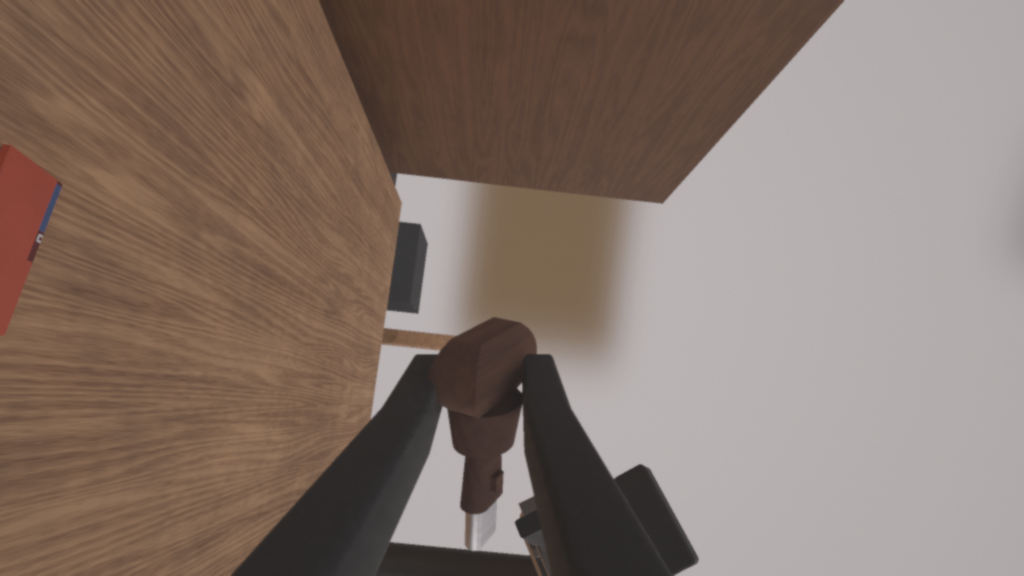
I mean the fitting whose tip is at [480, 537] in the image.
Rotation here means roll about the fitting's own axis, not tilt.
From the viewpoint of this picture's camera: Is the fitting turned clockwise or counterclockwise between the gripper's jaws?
clockwise
